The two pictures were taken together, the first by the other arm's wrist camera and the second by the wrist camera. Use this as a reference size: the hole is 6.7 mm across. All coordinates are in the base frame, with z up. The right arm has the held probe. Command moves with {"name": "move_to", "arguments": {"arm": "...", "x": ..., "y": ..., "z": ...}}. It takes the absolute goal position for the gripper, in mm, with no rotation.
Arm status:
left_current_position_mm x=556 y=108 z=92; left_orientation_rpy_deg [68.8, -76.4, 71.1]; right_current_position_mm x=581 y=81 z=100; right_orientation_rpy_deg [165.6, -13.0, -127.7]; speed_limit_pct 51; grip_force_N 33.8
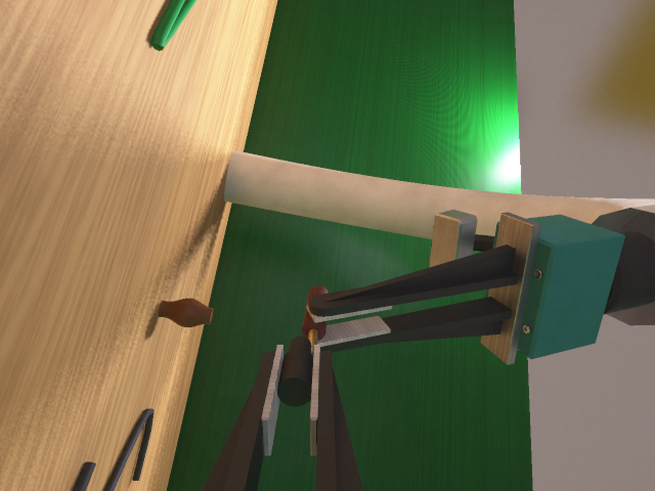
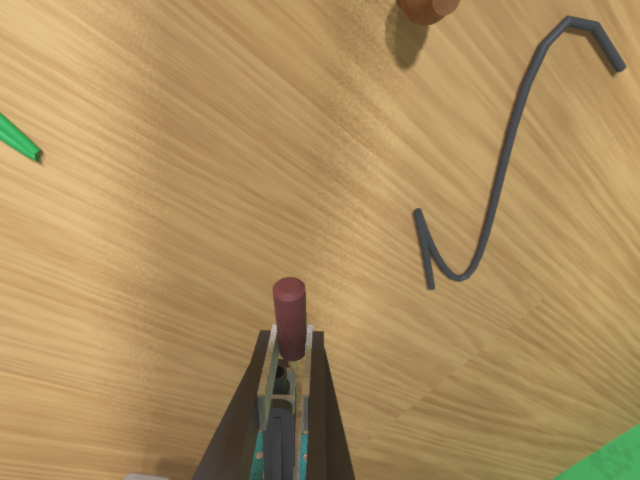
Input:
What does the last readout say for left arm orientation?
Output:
[68.8, -76.4, 71.1]
